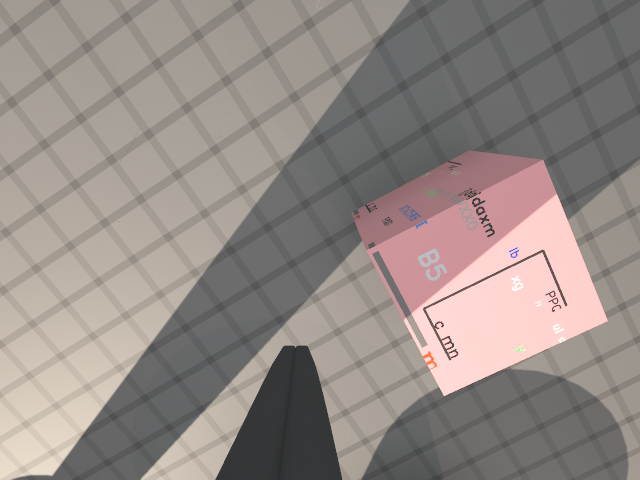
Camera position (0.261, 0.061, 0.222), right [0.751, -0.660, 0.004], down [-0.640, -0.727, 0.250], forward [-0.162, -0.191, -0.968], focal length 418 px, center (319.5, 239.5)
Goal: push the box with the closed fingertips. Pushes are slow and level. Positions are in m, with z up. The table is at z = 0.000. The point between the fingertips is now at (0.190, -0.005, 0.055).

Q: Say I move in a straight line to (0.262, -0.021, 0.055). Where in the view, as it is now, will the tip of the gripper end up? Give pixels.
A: (447, 282)

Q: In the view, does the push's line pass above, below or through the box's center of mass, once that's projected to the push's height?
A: Through it

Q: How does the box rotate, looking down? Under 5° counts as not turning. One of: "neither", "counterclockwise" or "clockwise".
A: neither

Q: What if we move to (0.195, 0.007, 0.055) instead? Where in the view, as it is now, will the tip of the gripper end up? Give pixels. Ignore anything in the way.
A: (285, 331)

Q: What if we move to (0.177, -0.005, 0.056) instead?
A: (273, 374)

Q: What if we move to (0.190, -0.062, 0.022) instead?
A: (369, 395)
